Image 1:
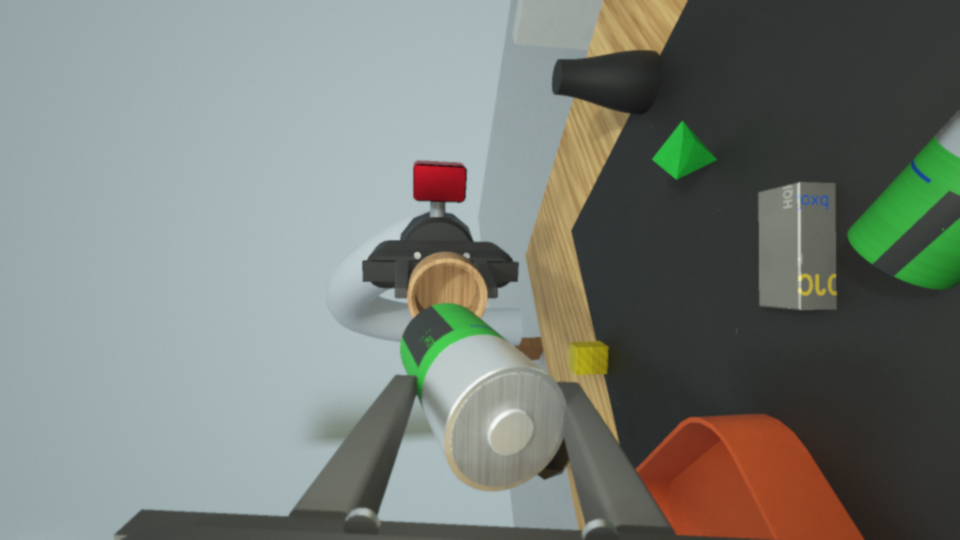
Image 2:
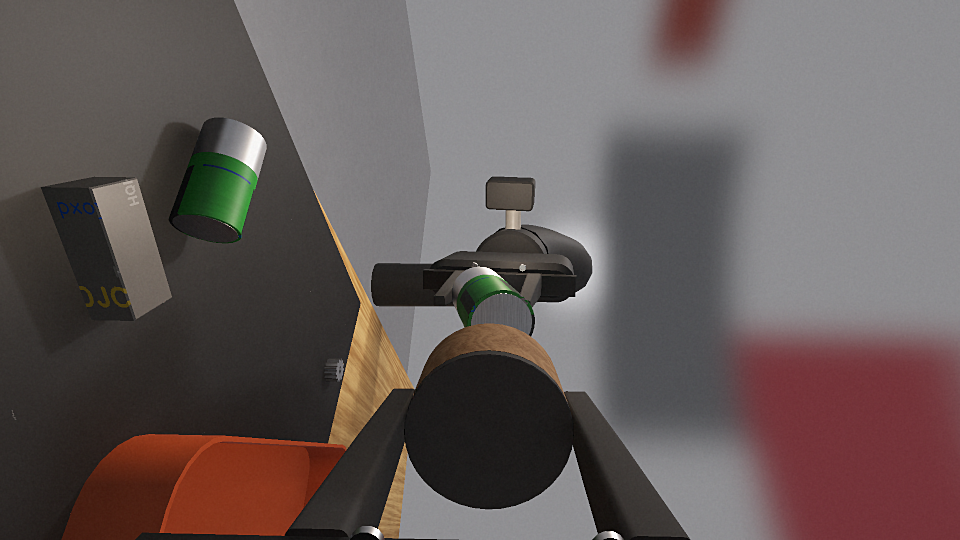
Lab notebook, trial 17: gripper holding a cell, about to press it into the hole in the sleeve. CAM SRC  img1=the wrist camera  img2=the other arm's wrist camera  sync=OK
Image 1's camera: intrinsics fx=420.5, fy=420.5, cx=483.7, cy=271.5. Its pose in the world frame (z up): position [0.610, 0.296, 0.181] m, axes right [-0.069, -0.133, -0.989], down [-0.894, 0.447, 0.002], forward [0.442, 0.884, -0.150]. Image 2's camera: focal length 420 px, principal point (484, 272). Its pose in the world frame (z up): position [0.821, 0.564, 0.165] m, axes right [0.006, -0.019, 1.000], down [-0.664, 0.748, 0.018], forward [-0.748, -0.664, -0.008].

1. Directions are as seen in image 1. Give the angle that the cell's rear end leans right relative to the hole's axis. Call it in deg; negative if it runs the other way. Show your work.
Tip at (443, 345)
50 mm back along its center line: (492, 409)
If it were straight, that would be at (453, 415)
The difference has a component of 40.5 px right
At about 3.8 px/mm, that's 40.5 / 3.8 = 10.7 mm
Its rear end leans asin(10.7 / 50) = 12° that way, so its tip points left
Final answer: 12

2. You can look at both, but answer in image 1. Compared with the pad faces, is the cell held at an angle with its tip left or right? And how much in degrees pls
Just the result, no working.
Left, 22 degrees

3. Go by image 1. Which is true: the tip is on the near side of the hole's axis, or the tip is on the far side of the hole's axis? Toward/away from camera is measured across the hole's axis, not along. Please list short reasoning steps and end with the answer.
Image 1: tip at (443, 345), hole at (448, 298)
Image 2: tip at (501, 324), hole at (489, 389)
Let g be the gap along the axis, d the offset away from image 1's camera, and s the offset to the right in image 1
s ≈ -5.5 mm
In image 1 it looks 16.8 mm out along the axis: 0.26 g + 0.96 d + 0.04 s = 16.8
In image 2 it looks 29.6 mm out along the axis: 0.44 g - 0.88 d + 0.17 s = 29.6
Solving: g = 68.0 mm, d = -0.7 mm
Final answer: Near side
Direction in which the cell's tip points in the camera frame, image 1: [-0.35, -0.18, 0.92]
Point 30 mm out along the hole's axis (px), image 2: (489, 353)
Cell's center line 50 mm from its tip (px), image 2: (481, 297)
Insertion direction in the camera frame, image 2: [-0.02, 0.18, -0.98]
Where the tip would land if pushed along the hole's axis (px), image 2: (506, 389)
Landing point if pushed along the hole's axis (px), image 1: (437, 298)

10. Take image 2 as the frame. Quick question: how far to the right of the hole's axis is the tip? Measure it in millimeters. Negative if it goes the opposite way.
5.5

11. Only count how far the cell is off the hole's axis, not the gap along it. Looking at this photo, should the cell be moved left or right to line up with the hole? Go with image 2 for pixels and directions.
It should be moved left.
